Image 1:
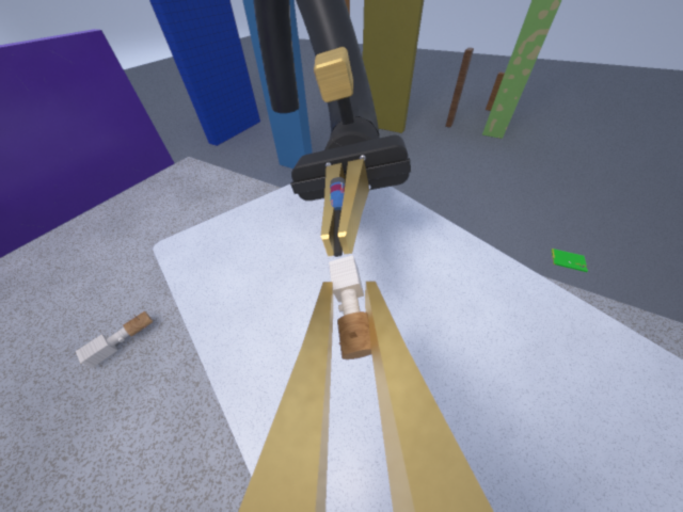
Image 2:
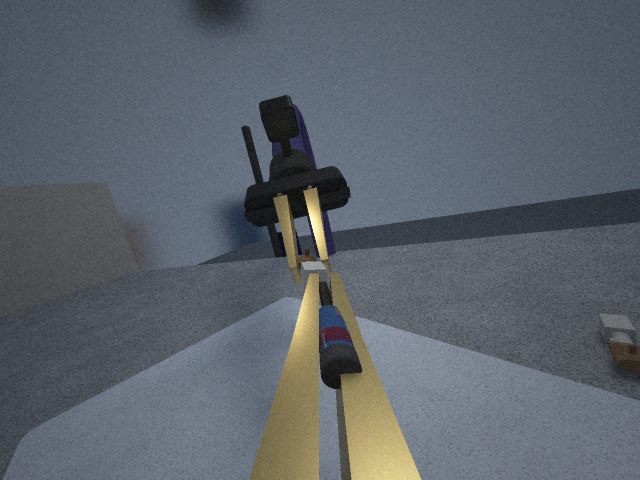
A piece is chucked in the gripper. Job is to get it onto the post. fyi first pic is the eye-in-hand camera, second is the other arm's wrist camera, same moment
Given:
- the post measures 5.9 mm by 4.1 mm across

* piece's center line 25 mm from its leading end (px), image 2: (310, 269)
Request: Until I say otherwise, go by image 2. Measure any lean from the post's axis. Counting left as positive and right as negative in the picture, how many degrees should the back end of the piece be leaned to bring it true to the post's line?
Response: -7°
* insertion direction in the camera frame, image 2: [0.06, 0.16, -0.99]
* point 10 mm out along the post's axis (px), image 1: (337, 266)
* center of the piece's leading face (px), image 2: (315, 279)
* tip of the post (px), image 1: (337, 254)
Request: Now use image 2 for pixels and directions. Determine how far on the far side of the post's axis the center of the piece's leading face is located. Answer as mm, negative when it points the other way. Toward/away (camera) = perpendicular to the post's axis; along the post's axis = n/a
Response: -0.8
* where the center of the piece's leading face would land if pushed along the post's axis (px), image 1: (343, 253)
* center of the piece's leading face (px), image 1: (343, 265)
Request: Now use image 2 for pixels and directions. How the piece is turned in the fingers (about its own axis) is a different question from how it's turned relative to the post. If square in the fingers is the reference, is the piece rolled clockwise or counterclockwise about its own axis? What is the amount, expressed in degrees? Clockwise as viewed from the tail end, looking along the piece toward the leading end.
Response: 15° counterclockwise
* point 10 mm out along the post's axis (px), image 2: (321, 279)
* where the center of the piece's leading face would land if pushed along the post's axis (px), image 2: (316, 284)
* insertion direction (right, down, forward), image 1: [-0.01, -0.75, 0.66]
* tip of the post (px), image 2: (322, 284)
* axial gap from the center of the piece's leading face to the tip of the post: 9.7 mm
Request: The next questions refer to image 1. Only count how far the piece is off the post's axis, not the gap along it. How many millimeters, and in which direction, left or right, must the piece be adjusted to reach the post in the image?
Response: 3.7 mm, left
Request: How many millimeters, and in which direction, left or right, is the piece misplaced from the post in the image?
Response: 3.7 mm, right
